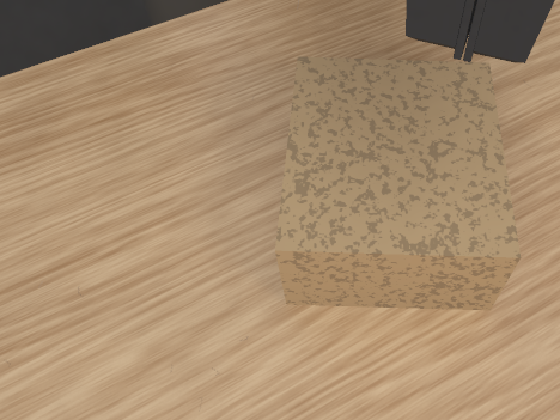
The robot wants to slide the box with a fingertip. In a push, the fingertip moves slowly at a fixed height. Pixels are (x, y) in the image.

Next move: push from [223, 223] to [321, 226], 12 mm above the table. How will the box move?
It slides, and turns counterclockwise by about 10° (seen from above).
